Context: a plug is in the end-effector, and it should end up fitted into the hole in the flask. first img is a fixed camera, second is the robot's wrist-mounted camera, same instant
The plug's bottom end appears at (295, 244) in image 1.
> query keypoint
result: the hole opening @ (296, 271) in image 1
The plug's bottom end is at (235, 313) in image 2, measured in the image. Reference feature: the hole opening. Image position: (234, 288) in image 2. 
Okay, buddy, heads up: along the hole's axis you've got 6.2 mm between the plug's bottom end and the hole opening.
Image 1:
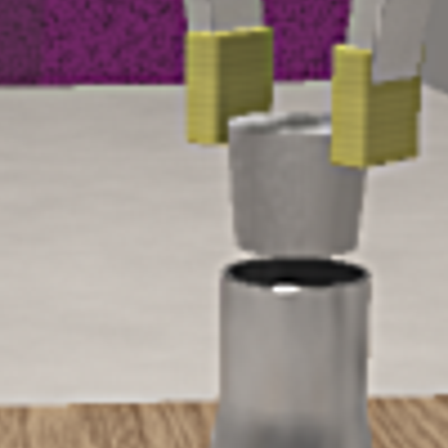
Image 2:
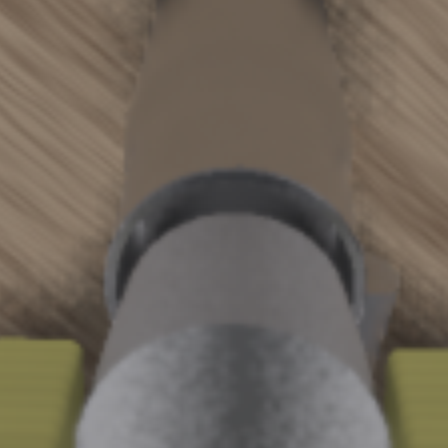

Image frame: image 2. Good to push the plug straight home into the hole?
Yes. It's lined up and straight, so guide it straight in.
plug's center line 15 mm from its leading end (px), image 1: (297, 179)
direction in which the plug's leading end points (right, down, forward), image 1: [-0.01, 0.95, 0.31]
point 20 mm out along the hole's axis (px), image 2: (233, 382)
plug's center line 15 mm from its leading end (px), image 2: (233, 387)
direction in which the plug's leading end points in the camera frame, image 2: [0.03, -0.29, 0.96]
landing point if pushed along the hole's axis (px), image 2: (235, 287)
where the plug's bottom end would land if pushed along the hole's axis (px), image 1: (295, 271)
